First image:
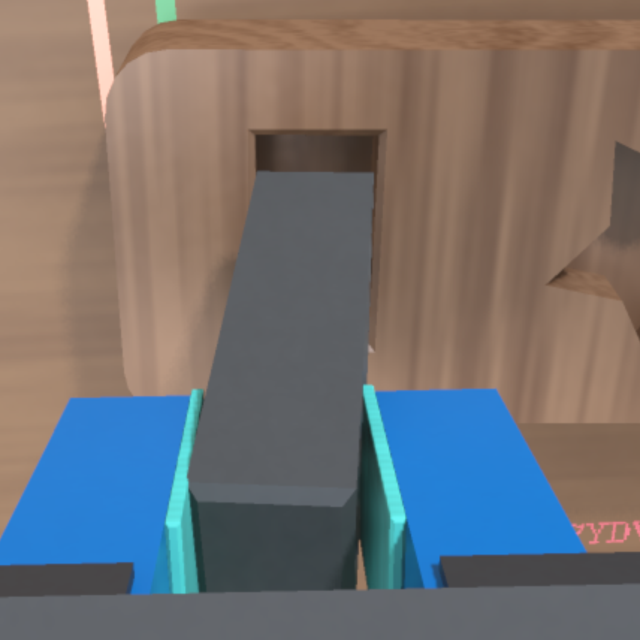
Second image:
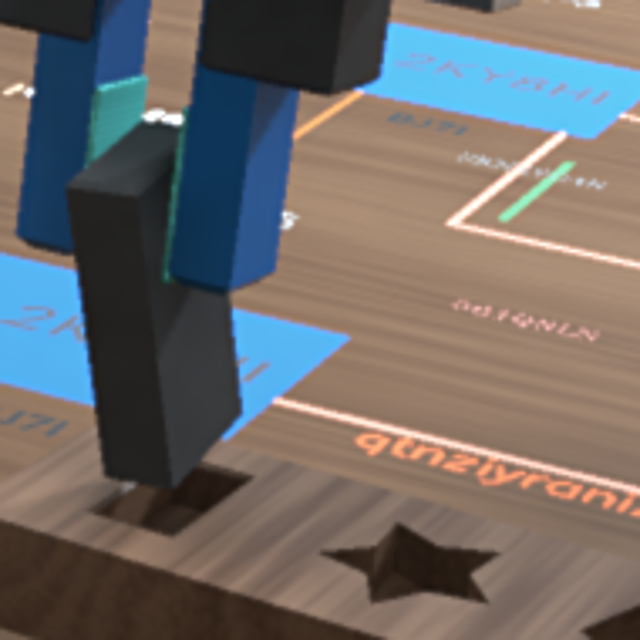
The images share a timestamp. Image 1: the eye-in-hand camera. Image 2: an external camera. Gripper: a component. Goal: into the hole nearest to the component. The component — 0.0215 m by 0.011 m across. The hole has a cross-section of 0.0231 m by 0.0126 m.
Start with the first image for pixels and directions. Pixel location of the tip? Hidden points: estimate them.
(316, 268)
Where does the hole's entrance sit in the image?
(314, 247)
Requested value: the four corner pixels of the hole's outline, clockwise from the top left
(255, 136), (379, 136), (368, 346), (256, 346)
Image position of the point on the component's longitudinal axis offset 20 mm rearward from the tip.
(301, 385)
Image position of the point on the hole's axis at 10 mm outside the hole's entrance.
(318, 282)
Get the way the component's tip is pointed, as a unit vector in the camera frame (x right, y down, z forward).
[0.09, -0.66, 0.75]
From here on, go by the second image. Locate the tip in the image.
(175, 450)
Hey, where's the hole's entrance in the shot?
(172, 493)
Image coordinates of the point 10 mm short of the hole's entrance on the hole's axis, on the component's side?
(176, 429)
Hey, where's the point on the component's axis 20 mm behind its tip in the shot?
(159, 325)
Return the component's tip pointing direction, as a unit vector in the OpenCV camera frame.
[0.10, 0.89, 0.45]
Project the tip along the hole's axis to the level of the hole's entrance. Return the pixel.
(172, 493)
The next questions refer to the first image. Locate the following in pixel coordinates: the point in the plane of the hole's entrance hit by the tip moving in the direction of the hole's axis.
(314, 245)
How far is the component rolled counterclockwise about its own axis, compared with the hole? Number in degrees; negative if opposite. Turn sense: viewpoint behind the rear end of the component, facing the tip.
1.5
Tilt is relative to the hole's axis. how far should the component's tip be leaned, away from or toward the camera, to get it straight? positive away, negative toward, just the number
+8.7°
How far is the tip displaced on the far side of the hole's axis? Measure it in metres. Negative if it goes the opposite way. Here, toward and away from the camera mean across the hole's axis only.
-0.0002
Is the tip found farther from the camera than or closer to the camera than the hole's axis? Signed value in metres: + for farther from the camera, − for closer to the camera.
-0.0002
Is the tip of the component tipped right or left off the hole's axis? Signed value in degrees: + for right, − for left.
6.5
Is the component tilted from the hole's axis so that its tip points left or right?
right
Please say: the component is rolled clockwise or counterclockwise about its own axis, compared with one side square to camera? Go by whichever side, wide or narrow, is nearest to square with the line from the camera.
counterclockwise
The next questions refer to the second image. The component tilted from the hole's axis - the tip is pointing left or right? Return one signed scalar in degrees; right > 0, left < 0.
9.2
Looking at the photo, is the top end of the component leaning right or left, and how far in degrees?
Left, 9.2°
